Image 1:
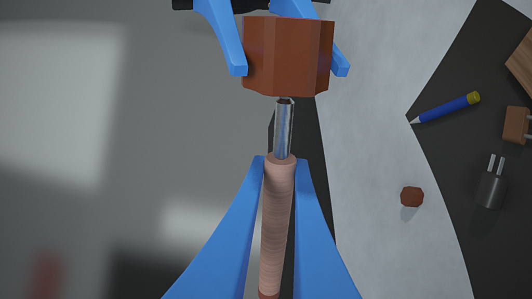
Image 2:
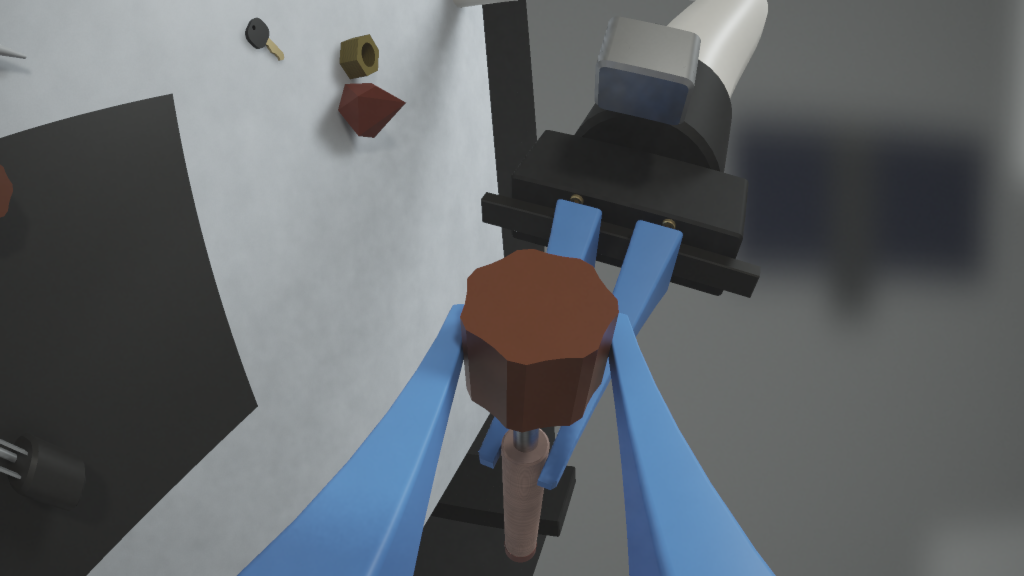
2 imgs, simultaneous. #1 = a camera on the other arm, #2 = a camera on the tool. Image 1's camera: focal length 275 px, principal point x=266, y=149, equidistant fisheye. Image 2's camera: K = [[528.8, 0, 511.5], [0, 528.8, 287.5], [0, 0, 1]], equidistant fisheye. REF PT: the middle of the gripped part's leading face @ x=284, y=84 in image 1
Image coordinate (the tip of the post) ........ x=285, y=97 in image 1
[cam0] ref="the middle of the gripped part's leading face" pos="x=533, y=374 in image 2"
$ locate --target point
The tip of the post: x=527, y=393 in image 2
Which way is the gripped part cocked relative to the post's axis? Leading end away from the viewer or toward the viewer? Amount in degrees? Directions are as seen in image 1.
away, 1°

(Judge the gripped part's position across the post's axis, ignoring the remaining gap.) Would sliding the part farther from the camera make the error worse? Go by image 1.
No

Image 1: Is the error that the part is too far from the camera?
No

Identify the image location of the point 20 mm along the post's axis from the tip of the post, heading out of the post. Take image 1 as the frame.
x=289, y=40

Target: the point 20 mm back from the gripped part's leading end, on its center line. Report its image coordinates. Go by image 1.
x=288, y=25

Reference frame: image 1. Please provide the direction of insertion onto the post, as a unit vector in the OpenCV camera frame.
[-0.04, 0.88, 0.47]

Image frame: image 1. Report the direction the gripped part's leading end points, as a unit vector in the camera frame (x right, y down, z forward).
[-0.03, 0.88, 0.48]

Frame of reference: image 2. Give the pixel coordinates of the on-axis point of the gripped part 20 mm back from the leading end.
x=538, y=311

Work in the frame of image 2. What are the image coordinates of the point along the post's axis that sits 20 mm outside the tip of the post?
x=530, y=335

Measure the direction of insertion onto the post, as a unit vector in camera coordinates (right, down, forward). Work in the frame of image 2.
[0.00, 0.70, 0.71]

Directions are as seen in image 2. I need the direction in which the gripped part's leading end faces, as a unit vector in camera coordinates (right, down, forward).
[-0.02, 0.71, 0.71]

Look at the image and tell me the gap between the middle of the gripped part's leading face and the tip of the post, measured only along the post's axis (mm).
5.0 mm

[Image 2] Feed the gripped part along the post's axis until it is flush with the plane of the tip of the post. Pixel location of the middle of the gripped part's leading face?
x=532, y=387

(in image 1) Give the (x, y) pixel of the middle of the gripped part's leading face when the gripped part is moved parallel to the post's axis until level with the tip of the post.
x=283, y=99
